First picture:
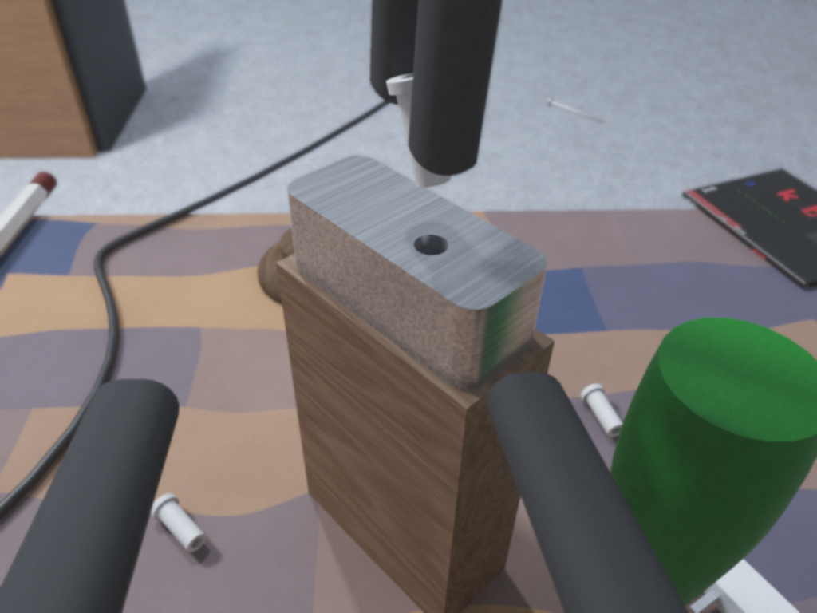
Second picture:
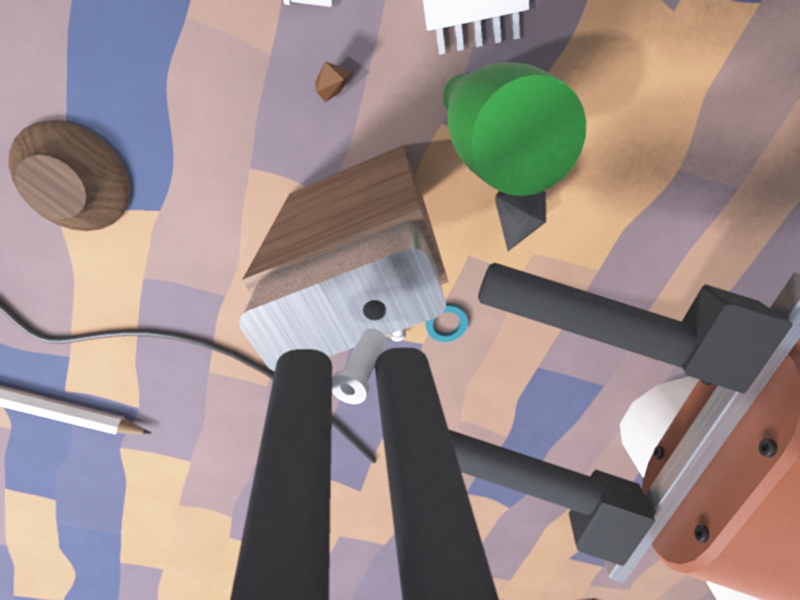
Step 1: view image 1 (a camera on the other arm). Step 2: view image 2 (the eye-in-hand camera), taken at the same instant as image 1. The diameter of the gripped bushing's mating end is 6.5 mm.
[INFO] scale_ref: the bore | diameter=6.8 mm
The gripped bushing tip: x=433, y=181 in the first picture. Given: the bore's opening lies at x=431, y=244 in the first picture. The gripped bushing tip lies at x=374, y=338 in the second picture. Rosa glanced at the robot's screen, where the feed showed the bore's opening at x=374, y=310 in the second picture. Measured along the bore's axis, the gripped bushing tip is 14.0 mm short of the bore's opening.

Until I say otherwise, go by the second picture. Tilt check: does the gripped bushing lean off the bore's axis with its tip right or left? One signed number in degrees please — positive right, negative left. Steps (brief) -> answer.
Tip at x=374, y=338
10 mm back along its center line: x=360, y=364
If it were straight, that would be at x=374, y=361
The difference has a component of 13.7 px left
At about 4.19 px/mm, that's 13.7 / 4.19 = 3.3 mm
Its back end leans asin(3.3 / 10) = 19° that way, so its tip points right
Final answer: 19
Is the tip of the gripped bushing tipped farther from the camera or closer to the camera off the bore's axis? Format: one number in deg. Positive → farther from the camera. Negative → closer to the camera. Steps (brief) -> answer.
Tip at x=374, y=338
10 mm back along its center line: x=360, y=364
If it were straight, that would be at x=374, y=361
The difference has a component of 4.1 px farther from the camera
At about 3.37 px/mm, that's 4.1 / 3.37 = 1.2 mm
Its back end leans asin(1.2 / 10) = 7° that way, so its tip points closer to the camera
Final answer: -7
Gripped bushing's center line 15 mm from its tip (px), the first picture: x=416, y=97
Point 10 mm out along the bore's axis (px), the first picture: x=433, y=200
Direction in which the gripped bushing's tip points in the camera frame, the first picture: [0.21, 0.88, 0.42]
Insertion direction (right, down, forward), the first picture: [-0.01, 0.75, 0.66]
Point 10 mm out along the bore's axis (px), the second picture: x=374, y=329
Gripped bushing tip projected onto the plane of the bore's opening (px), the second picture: x=374, y=310
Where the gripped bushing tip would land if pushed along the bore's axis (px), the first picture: x=430, y=244
